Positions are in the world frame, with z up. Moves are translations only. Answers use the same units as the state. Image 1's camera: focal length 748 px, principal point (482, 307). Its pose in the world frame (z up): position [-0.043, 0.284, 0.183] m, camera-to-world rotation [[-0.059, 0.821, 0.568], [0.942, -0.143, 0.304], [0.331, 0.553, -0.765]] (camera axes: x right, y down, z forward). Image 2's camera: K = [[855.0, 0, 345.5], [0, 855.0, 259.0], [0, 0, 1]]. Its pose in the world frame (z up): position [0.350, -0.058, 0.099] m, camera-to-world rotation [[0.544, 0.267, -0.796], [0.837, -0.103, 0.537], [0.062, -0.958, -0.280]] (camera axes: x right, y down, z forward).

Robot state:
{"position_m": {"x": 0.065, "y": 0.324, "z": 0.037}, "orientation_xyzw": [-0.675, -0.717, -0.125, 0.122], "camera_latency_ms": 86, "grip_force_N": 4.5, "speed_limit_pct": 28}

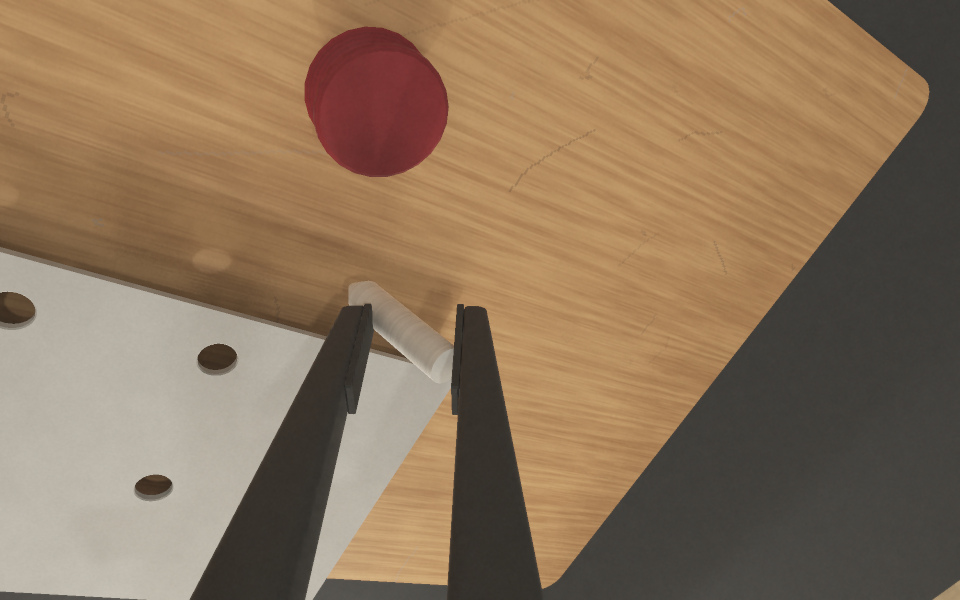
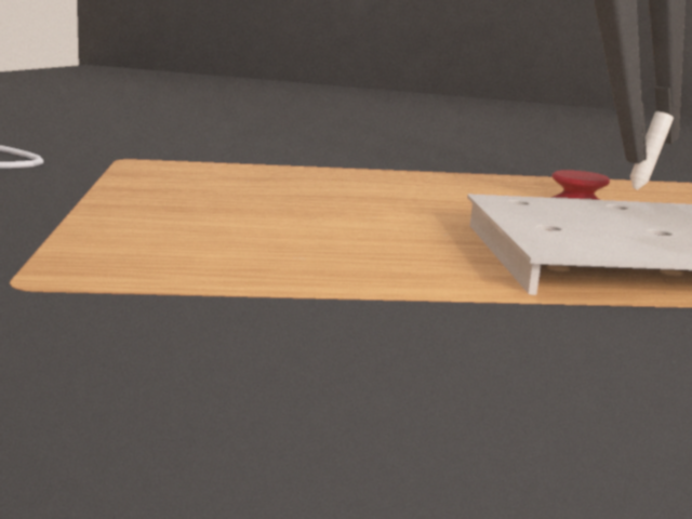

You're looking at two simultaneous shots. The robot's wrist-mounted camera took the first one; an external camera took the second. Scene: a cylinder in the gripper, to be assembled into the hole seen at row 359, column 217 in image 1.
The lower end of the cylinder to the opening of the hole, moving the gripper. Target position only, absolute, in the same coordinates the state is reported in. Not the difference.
{"x": 0.084, "y": 0.288, "z": 0.034}
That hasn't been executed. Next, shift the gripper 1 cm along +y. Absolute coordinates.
{"x": 0.065, "y": 0.334, "z": 0.037}
